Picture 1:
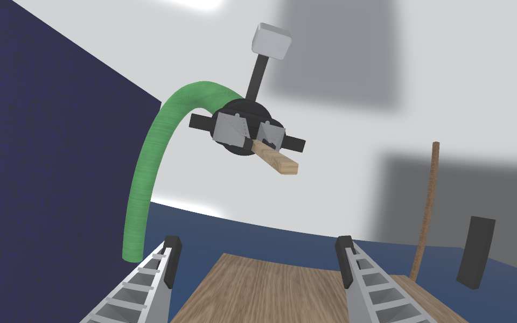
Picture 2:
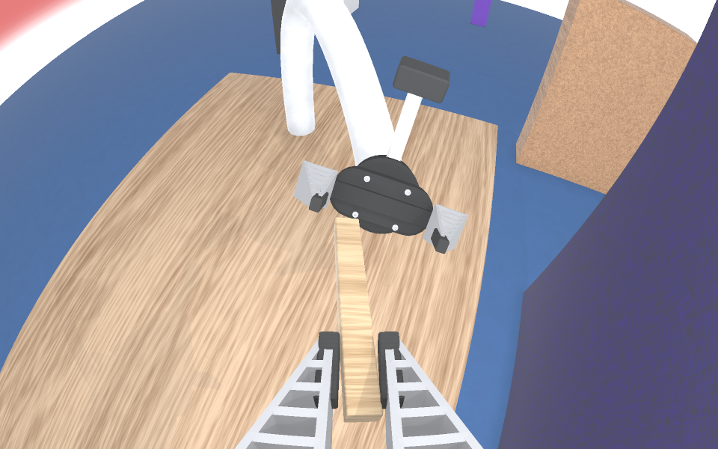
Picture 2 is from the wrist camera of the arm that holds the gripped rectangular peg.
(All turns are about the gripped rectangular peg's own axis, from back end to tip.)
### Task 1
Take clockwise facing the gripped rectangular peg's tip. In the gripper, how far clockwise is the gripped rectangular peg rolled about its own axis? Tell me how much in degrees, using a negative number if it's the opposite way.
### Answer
-9.0
